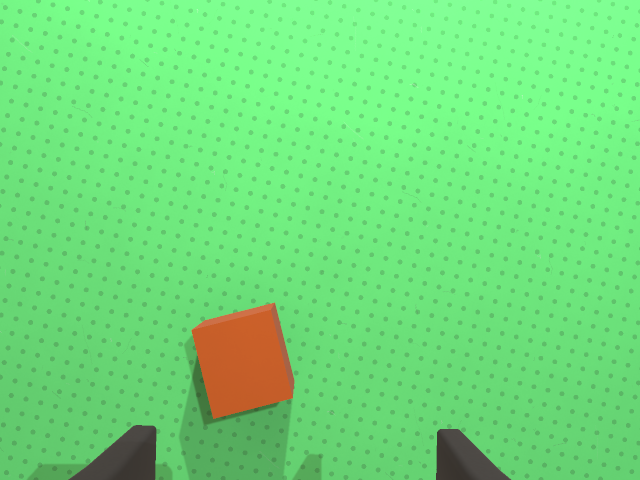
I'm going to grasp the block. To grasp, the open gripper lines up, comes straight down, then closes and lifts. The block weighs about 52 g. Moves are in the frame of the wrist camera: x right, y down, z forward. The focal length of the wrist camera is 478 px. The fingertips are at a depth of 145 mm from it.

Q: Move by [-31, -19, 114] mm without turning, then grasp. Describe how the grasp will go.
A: It's held firmly, and lifts cleanly.
